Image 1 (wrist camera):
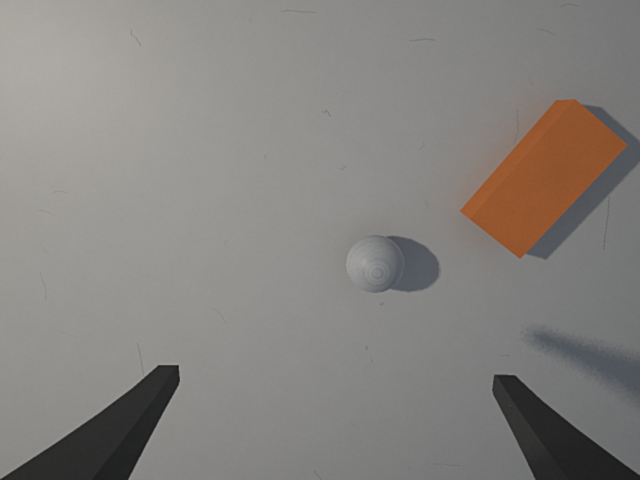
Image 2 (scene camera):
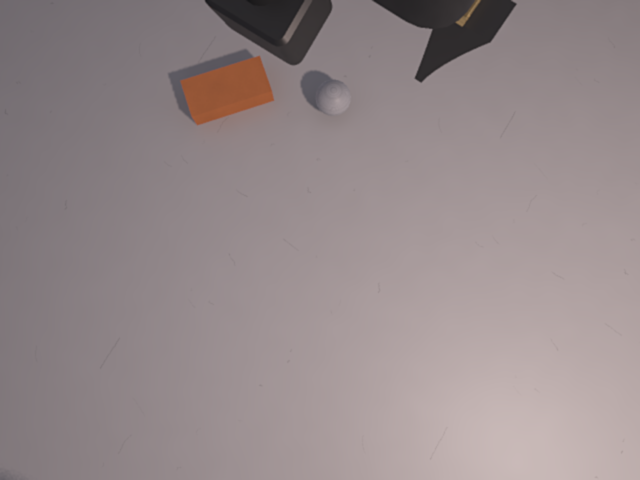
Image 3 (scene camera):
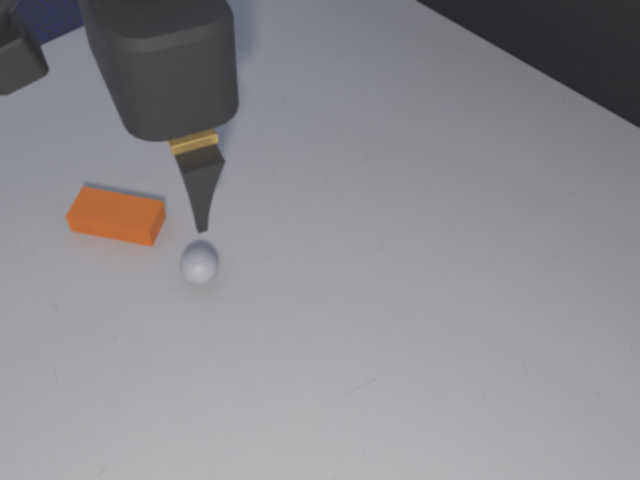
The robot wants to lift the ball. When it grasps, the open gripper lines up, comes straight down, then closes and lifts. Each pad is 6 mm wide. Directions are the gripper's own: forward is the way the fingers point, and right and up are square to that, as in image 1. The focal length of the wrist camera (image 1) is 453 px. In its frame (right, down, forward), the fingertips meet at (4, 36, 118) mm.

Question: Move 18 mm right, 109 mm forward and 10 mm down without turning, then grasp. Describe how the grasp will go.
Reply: It slips out of the fingers as they lift.
